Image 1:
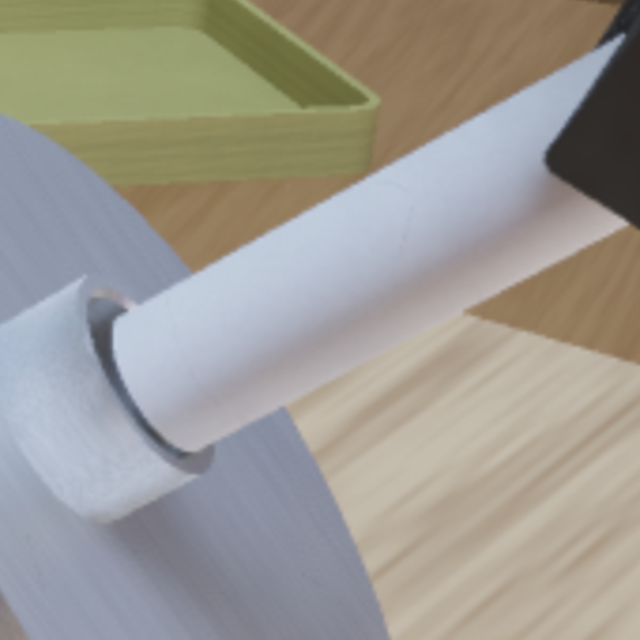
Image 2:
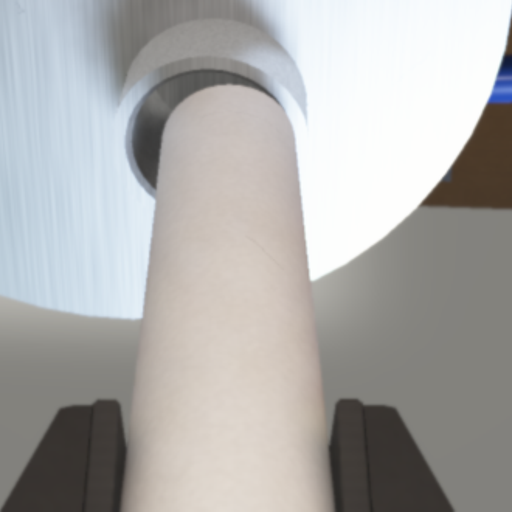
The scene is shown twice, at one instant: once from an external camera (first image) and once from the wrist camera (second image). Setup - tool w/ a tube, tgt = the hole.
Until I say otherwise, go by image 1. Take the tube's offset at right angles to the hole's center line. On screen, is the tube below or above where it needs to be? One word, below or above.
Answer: below
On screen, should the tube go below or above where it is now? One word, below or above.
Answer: above
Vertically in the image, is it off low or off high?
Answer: Low
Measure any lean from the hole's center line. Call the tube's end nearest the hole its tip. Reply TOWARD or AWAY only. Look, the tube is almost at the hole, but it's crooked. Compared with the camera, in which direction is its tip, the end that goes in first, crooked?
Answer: AWAY
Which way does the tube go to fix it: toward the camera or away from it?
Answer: Away from the camera, 2.4 mm.
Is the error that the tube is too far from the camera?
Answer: No
